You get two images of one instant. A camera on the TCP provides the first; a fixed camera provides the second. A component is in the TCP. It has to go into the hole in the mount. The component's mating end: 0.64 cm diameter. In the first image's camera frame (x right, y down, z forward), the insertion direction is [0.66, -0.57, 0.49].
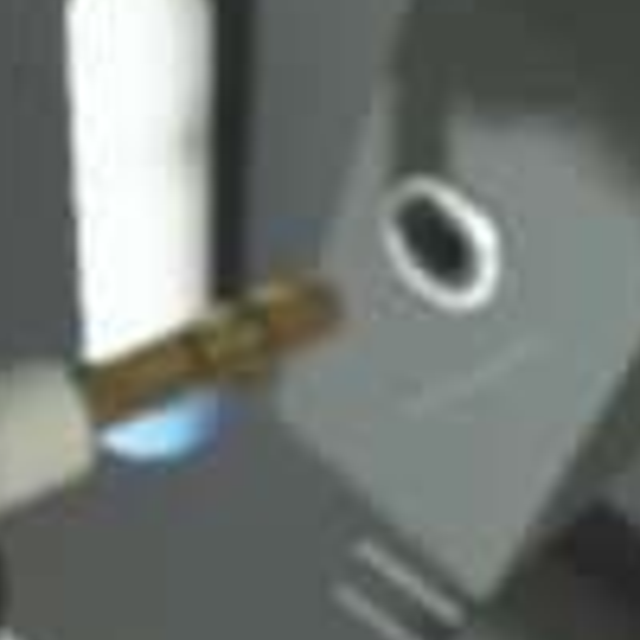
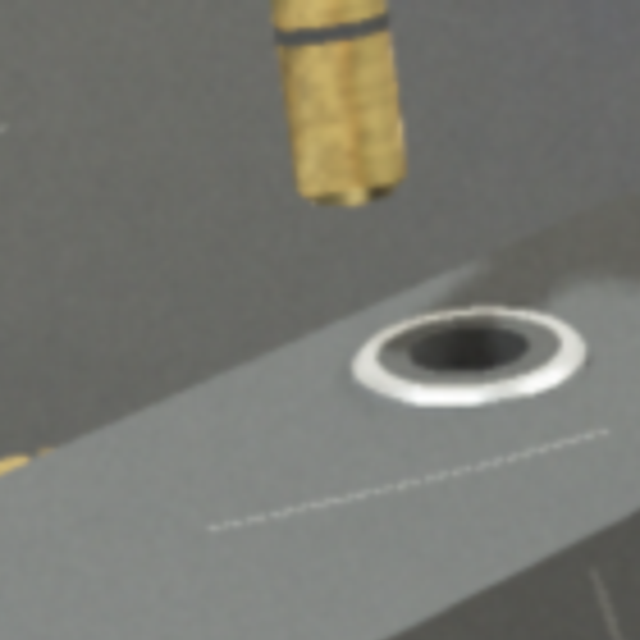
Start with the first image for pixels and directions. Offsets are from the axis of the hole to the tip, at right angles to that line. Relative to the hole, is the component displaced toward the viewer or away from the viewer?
Away from the viewer
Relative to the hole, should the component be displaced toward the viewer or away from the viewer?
Toward the viewer
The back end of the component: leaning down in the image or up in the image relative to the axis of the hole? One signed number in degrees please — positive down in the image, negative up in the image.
-11
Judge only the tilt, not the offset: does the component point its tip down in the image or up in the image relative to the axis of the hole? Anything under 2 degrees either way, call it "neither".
Down
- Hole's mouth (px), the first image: (438, 245)
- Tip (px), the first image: (328, 300)
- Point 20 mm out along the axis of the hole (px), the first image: (292, 352)
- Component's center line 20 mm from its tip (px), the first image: (153, 373)
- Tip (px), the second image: (353, 198)
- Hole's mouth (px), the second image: (468, 350)
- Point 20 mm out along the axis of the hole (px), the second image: (445, 8)
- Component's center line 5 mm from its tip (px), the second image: (342, 108)
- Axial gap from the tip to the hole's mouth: 10 mm
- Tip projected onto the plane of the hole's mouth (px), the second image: (367, 361)
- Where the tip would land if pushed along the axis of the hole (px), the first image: (396, 251)
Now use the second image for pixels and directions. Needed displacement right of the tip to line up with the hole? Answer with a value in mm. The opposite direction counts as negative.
6
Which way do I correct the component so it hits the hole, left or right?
right
